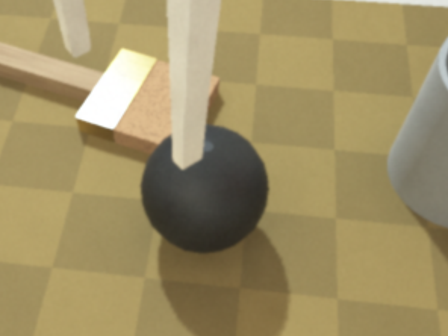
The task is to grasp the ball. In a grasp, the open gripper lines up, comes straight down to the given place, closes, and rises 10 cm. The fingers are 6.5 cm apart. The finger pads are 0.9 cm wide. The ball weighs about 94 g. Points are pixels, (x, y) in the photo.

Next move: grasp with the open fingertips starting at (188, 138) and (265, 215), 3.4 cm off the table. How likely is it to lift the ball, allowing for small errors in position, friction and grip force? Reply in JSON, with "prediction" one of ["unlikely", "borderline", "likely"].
{"prediction": "borderline"}
